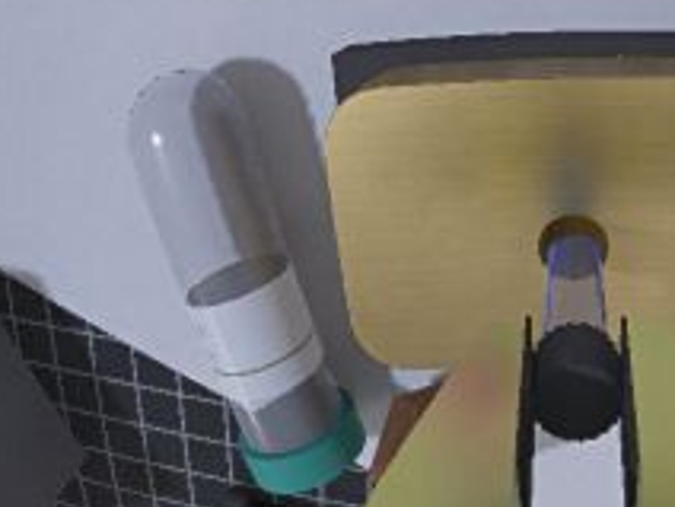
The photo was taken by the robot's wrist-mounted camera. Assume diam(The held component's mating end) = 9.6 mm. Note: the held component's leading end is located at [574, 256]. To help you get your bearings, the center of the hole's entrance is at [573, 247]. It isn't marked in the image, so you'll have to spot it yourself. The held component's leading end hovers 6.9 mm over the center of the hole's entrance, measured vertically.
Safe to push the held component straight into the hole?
Yes. It's lined up and straight, so slide it straight in.
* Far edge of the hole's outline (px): [574, 280]
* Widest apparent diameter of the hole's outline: 71 px
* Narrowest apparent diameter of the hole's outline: 65 px
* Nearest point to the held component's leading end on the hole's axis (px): [573, 262]
